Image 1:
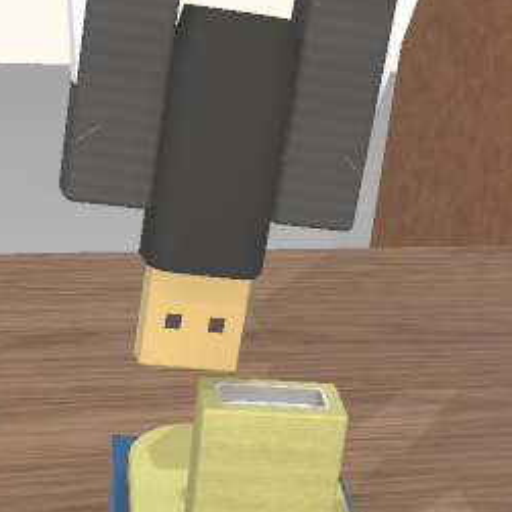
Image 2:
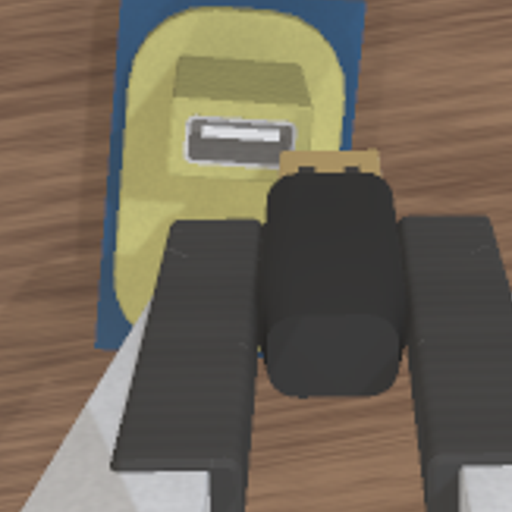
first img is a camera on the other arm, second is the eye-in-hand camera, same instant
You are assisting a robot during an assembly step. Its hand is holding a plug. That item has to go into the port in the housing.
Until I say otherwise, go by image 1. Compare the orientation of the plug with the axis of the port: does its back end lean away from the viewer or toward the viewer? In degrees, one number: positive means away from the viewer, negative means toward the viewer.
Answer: 7
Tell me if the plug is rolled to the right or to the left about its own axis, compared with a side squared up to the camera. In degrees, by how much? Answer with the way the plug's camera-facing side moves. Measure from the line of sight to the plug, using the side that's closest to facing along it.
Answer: Right, 14 deg
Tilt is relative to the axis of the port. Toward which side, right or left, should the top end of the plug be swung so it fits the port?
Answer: left
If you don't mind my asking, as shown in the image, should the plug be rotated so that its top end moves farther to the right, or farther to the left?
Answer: Its top end should move 3° farther to the left.
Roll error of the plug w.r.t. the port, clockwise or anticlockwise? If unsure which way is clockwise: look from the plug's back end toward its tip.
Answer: Anticlockwise
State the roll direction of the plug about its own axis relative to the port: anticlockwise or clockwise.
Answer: Anticlockwise
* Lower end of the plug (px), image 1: (184, 363)
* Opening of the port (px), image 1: (271, 395)
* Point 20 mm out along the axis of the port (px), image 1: (291, 238)
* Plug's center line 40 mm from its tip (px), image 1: (237, 20)
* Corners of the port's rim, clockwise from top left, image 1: (218, 384), (319, 389), (326, 407), (222, 402)
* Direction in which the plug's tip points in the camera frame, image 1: [-0.14, 0.93, 0.35]
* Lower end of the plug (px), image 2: (329, 166)
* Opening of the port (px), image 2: (240, 142)
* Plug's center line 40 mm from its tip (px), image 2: (332, 351)
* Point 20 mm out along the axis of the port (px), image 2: (243, 198)
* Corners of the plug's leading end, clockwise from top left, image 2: (280, 150), (378, 148), (378, 182), (280, 184)
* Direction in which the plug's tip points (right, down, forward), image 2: [-0.01, -0.26, 0.97]
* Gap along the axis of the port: 3 mm
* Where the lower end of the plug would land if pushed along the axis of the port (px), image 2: (327, 158)
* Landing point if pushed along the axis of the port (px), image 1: (182, 386)
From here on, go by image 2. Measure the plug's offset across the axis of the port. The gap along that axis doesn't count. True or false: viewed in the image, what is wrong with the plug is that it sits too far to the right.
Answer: True
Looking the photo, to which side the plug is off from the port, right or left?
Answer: Right
